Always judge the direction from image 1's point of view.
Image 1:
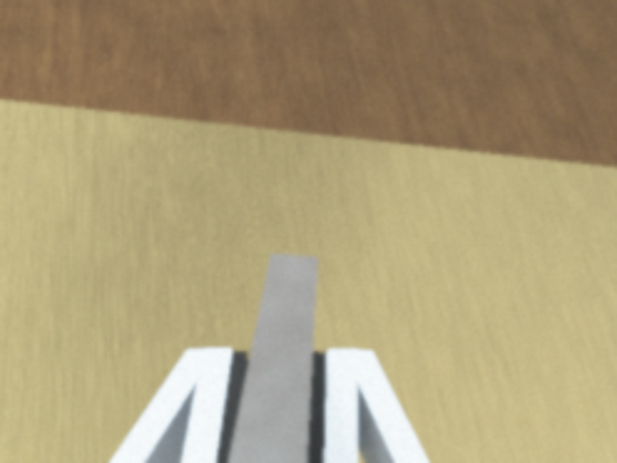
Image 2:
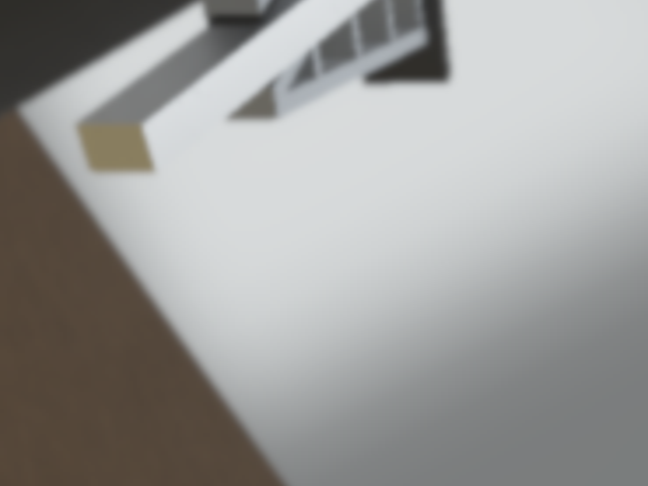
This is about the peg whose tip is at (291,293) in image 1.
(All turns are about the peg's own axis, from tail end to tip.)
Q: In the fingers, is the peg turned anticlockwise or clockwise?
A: clockwise
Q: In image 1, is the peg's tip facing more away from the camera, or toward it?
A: away
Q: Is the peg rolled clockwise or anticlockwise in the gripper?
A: clockwise
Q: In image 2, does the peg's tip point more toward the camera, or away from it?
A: toward
